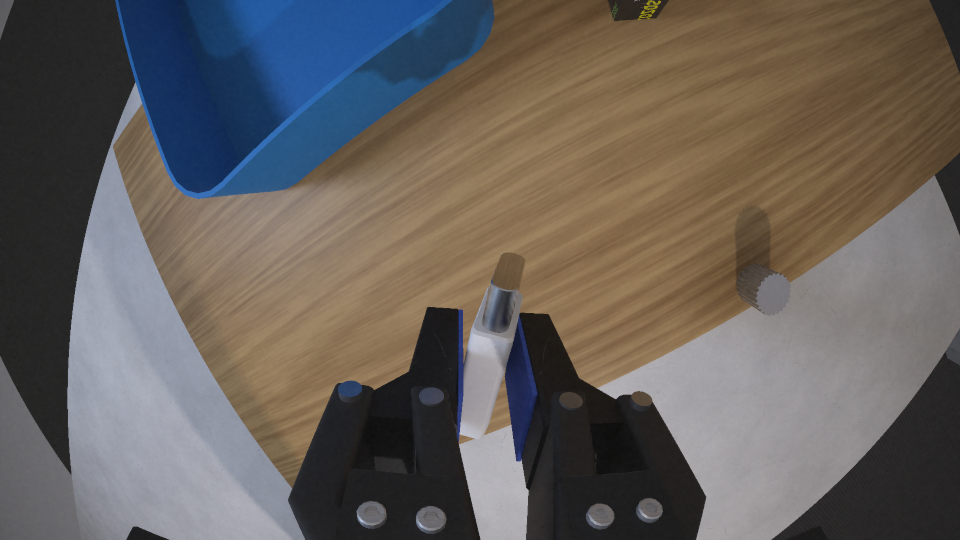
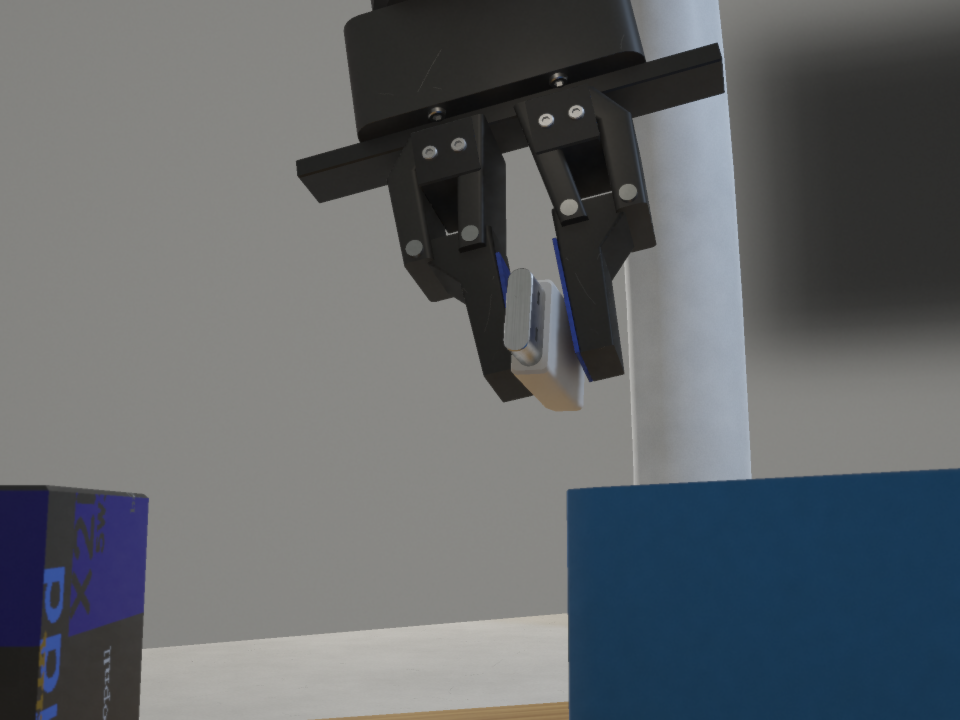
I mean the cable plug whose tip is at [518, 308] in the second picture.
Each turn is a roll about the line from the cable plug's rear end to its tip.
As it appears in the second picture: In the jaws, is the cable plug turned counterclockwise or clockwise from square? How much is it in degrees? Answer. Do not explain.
Clockwise, 13.2°
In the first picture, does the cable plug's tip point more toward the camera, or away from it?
Toward
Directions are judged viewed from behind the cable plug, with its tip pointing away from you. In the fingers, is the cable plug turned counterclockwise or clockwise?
Counterclockwise
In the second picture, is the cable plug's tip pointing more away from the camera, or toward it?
Toward
